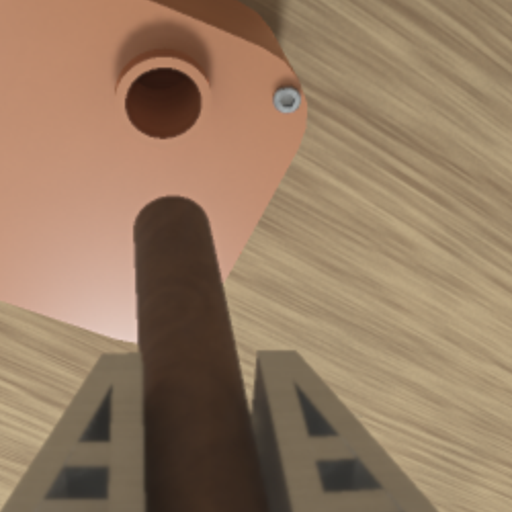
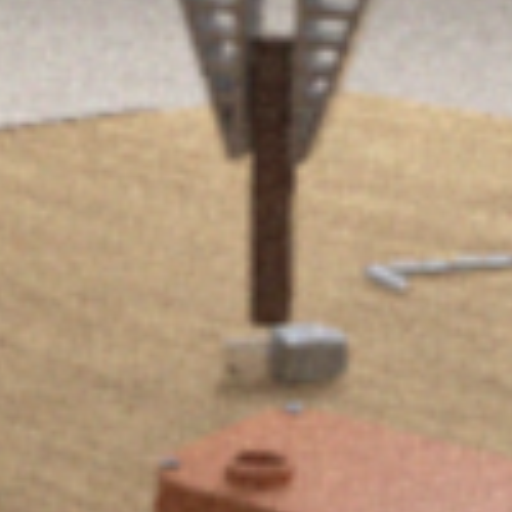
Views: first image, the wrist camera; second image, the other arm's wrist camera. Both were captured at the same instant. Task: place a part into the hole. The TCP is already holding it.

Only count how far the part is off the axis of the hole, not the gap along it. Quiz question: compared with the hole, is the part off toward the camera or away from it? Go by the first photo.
Away from it
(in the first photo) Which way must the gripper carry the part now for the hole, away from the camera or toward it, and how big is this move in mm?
Toward the camera, 4.9 mm.
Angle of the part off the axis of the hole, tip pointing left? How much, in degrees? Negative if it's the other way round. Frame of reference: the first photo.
+1.2
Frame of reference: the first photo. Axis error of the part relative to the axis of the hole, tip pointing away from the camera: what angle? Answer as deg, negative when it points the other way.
+2.1
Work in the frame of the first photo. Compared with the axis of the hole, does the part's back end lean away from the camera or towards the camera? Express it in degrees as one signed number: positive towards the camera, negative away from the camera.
+2.1
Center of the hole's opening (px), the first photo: (163, 103)
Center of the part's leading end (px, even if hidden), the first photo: (171, 228)
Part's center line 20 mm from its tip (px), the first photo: (184, 327)
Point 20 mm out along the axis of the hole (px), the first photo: (169, 164)
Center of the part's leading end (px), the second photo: (269, 322)
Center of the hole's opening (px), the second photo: (259, 459)
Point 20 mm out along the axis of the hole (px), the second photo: (263, 362)
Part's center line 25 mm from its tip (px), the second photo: (272, 196)
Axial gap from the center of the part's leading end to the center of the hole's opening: 26.5 mm
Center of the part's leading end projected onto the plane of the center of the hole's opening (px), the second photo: (264, 451)
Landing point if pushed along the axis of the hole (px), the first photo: (163, 135)
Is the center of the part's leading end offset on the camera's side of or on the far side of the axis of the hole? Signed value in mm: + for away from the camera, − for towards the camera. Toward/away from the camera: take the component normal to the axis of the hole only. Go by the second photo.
+4.8
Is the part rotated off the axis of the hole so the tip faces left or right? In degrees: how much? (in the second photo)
1.4° right
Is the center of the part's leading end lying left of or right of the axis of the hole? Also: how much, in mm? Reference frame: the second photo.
0.8 mm right
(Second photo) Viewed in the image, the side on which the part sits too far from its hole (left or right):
Right
